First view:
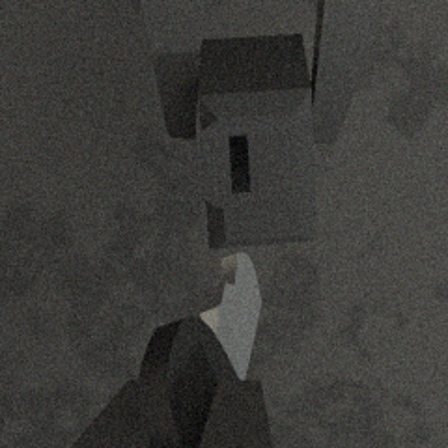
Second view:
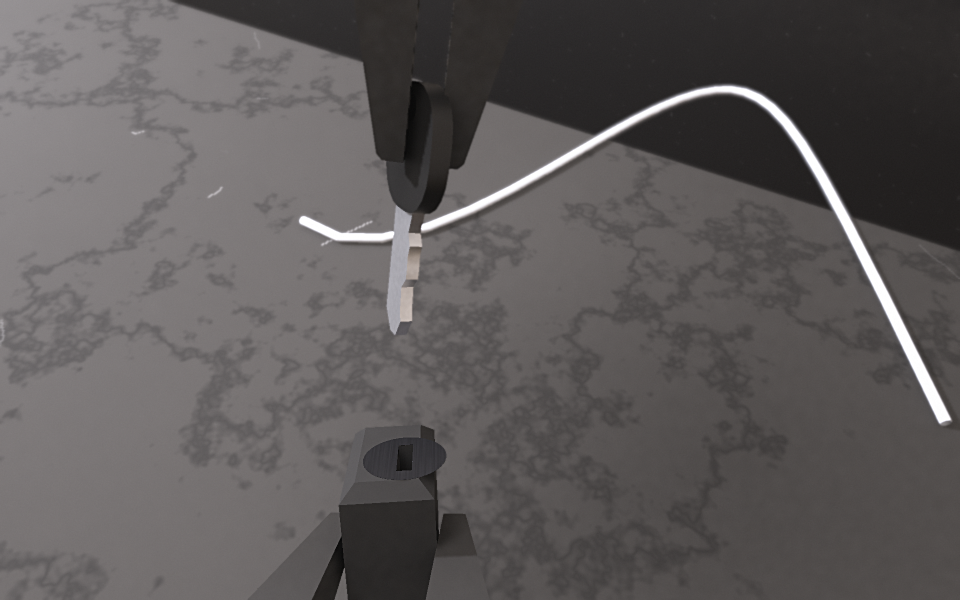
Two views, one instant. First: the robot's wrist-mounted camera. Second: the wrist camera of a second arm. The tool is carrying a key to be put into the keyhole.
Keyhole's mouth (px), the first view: (239, 164)
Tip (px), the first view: (243, 263)
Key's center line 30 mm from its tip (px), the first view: (200, 430)
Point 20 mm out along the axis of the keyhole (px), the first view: (243, 245)
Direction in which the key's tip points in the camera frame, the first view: [0.02, -0.30, 0.95]
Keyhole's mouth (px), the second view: (404, 457)
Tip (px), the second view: (398, 332)
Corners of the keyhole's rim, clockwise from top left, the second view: (398, 445), (413, 444), (411, 470), (396, 471)
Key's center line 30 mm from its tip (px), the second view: (417, 141)
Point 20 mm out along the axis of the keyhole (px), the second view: (397, 344)
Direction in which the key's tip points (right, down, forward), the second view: [-0.13, 0.94, 0.32]
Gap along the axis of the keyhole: 21.7 mm
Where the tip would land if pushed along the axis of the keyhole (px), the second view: (406, 453)
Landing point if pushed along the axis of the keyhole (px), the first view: (239, 173)
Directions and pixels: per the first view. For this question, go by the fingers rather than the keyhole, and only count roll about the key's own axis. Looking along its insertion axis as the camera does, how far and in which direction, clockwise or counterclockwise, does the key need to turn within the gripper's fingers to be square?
It needs to turn 22° clockwise in the fingers.
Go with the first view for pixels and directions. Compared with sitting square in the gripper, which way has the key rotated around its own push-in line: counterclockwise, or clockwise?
It has rotated counterclockwise, by 22 degrees.
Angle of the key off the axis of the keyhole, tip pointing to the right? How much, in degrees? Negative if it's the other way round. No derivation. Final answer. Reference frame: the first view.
9
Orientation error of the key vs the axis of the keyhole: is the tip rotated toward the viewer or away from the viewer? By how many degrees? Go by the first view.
Away, 3°
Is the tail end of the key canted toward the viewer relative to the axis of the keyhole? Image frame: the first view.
Yes
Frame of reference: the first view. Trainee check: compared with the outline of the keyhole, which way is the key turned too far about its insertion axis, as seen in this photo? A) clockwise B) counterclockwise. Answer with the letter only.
B
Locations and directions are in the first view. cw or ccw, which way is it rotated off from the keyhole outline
ccw
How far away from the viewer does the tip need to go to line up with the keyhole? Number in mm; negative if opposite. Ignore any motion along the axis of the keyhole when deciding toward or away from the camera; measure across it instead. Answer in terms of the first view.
-1.4
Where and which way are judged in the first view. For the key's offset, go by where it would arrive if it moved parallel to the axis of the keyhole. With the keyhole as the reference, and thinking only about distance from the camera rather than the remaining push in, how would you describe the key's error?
Further from the camera than the target
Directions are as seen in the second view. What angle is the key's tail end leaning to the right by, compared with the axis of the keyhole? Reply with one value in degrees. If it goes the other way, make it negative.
9
